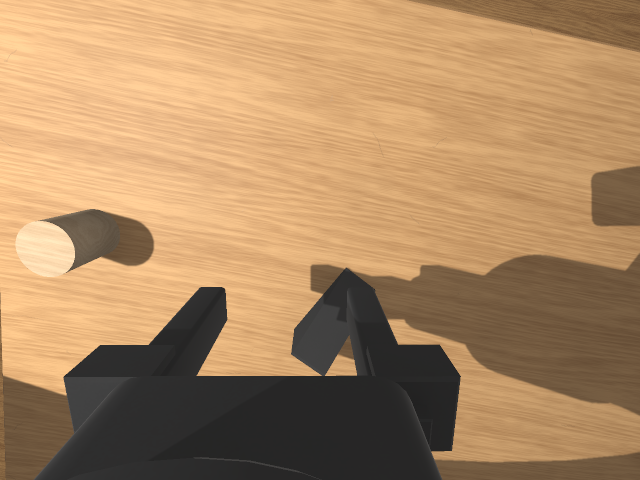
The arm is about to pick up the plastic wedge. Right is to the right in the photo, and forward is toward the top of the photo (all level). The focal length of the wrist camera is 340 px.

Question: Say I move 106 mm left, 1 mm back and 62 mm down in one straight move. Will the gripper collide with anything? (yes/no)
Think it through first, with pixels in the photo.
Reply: Path of the gripper's tip: [286, 304] to [133, 268]
Height above the table: 81 mm to 19 mm
After 99 mm, a finger hits the wooden cylinder at [70, 268].
Answer: yes

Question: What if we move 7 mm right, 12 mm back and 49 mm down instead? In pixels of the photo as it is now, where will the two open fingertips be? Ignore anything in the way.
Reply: [259, 289] and [351, 290]

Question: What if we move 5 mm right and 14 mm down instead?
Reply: [242, 293] and [353, 293]

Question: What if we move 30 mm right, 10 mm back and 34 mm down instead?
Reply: [294, 296] and [392, 296]

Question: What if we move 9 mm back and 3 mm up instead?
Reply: [225, 324] and [347, 324]

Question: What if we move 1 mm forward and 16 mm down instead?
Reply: [234, 290] and [344, 290]

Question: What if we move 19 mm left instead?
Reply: [186, 304] and [306, 305]

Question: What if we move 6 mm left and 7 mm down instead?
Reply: [218, 299] and [334, 299]
